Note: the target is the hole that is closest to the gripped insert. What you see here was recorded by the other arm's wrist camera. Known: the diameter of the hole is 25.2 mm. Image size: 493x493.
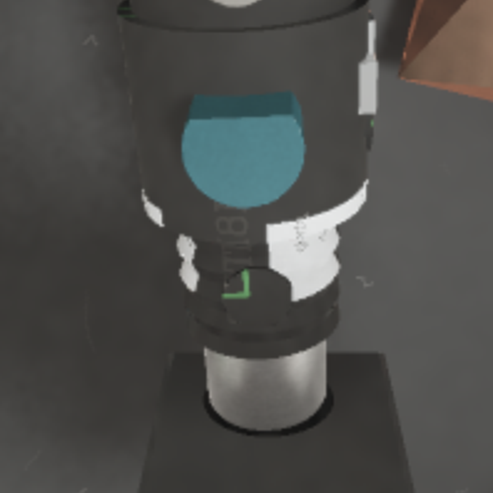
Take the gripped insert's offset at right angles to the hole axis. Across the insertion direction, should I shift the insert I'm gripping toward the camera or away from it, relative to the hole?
I should shift it away from the camera.
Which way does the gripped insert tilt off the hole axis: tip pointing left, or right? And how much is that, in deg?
3° right
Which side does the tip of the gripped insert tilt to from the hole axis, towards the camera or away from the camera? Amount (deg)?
4° away
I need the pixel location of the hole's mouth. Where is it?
(268, 397)
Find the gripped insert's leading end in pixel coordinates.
(268, 393)
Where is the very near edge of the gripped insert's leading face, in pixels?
(268, 430)
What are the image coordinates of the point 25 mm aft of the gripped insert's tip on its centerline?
(260, 279)
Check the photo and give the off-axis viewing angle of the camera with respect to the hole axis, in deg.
56
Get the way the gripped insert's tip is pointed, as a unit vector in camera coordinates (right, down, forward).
[0.04, 0.84, 0.54]
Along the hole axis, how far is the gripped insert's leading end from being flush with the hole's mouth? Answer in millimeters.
2 mm
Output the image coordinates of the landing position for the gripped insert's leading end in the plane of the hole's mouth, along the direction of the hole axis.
(268, 404)
